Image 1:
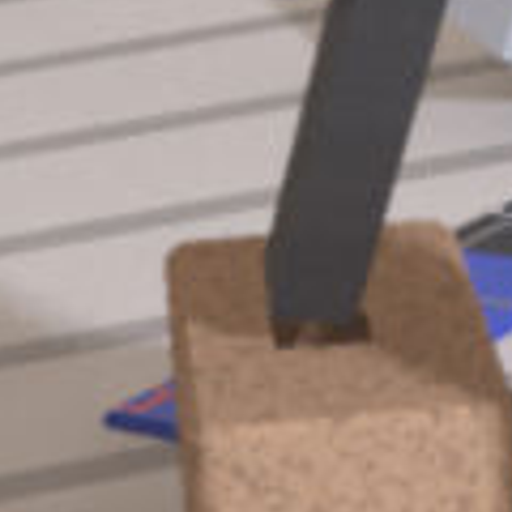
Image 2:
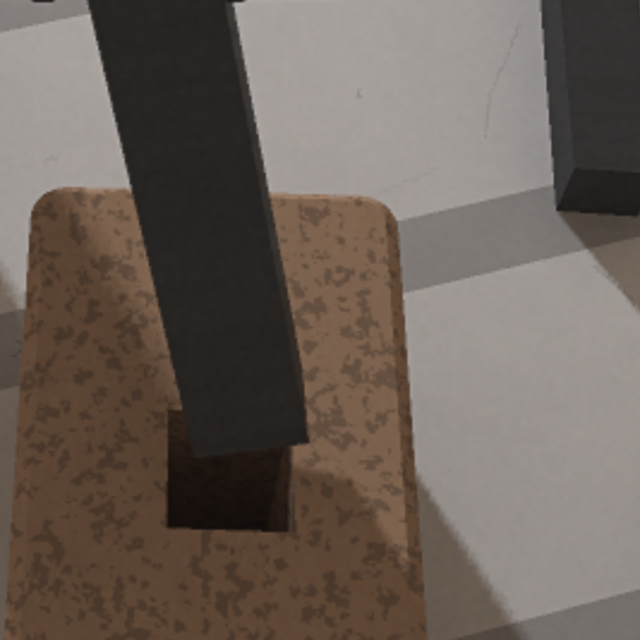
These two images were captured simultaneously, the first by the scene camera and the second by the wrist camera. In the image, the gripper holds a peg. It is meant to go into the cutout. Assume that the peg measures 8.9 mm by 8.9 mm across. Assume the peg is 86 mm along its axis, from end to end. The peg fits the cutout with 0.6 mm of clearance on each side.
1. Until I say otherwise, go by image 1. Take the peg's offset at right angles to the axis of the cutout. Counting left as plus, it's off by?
1 mm
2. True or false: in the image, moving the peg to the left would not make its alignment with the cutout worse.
False
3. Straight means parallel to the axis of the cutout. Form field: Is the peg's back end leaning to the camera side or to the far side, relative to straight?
The back end leans 25.1° to the camera side.
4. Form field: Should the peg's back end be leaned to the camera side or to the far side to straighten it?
The back end should be leaned 25.1° to the far side.
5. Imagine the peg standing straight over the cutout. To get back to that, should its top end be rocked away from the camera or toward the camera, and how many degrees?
Away from the camera, 25.1 degrees.
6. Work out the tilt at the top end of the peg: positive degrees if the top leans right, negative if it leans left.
+14.1°
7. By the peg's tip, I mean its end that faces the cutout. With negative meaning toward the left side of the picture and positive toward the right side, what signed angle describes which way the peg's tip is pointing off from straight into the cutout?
-14.1°
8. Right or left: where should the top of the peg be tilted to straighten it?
left
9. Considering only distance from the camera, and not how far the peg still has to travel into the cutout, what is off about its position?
It is too close to the camera
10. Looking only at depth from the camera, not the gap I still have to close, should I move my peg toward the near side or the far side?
Toward the far side.
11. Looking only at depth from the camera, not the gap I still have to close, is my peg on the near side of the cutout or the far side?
It's on the near side.
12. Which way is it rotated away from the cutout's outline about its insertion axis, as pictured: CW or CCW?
CCW
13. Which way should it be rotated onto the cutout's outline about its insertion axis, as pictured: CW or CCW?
CW
